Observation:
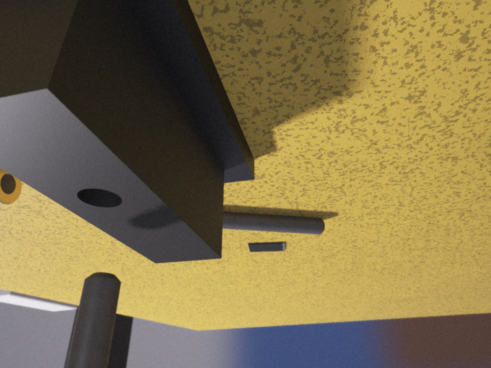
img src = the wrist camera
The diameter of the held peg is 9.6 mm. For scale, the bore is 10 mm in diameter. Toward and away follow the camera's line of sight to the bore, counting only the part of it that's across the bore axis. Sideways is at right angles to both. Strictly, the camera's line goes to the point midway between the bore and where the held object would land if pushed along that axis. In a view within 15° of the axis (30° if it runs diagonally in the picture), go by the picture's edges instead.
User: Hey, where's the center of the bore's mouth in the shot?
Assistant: (100, 198)
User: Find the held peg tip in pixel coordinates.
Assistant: (104, 275)
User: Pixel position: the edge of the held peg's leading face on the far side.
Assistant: (103, 277)
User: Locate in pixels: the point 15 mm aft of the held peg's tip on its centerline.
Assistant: (93, 332)
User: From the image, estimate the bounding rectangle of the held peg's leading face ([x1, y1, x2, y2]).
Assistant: [92, 272, 115, 277]
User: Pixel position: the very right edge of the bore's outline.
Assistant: (122, 202)
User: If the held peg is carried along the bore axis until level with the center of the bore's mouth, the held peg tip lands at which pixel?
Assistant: (111, 236)
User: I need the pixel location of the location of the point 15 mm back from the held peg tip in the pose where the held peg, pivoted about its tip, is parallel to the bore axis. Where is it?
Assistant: (93, 332)
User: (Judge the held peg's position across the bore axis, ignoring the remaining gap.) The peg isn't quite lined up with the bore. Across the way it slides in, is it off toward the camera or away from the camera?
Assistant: away
